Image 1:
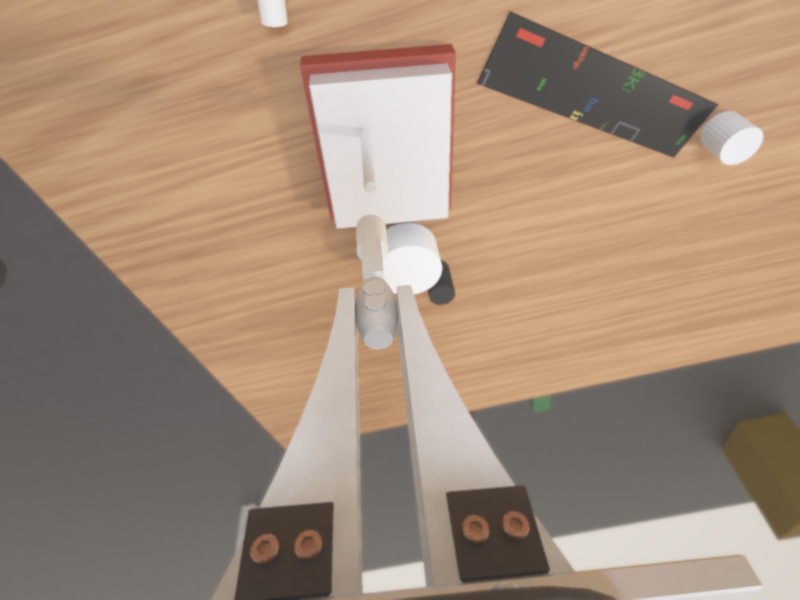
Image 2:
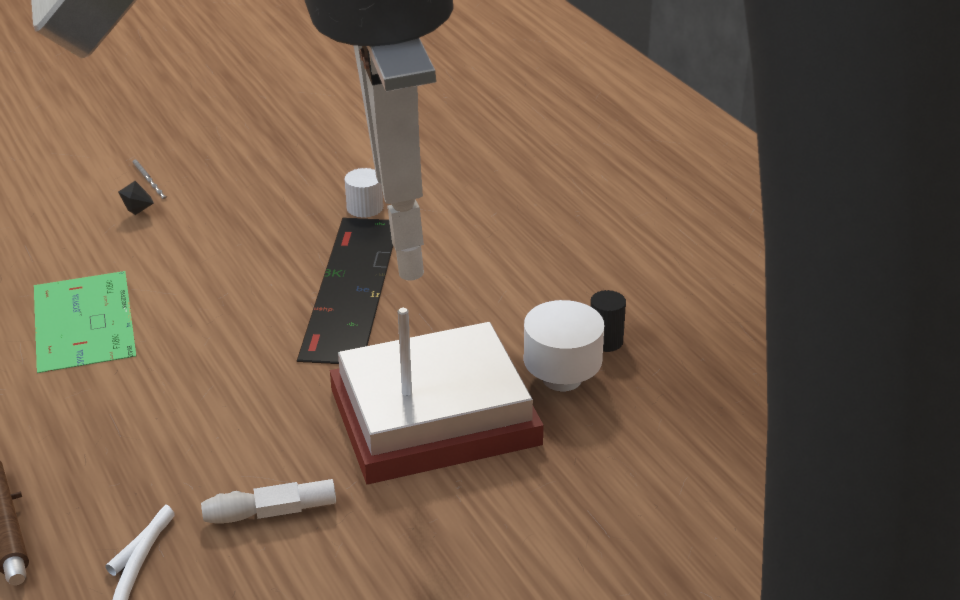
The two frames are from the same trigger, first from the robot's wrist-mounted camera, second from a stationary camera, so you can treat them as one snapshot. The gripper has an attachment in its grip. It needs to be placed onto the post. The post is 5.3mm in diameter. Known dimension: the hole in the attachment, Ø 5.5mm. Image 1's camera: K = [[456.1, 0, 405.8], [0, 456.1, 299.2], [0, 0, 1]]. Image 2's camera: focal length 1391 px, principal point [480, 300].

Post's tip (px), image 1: [369, 188]
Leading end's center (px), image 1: [370, 226]
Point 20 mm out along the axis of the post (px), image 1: [372, 214]
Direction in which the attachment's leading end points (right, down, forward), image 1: [-0.09, -0.67, 0.74]
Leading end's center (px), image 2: [411, 273]
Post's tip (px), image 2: [403, 310]
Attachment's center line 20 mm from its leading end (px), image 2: [407, 239]
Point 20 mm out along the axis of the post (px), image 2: [401, 276]
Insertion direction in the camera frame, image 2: [0.01, 0.81, 0.59]
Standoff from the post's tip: 21.5 mm
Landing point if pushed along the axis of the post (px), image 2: [413, 309]
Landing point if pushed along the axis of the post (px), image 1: [368, 197]

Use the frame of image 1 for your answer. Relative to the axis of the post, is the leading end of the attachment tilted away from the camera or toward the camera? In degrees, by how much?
4° away

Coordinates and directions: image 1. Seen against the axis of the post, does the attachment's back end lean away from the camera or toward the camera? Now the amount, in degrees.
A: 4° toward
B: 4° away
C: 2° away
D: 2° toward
A

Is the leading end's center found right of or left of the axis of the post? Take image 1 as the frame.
Left

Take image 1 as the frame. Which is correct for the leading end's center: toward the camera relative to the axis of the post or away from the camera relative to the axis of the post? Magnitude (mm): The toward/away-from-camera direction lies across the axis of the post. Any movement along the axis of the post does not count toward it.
4.8 mm away

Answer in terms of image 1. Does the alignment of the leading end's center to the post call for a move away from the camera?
No

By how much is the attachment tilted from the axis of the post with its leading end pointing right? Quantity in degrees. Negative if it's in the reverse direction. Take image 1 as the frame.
0

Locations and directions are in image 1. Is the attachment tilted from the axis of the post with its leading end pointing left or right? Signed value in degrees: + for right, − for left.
0

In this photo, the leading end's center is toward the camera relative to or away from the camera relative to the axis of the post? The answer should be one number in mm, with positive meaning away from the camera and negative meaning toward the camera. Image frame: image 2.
0.1
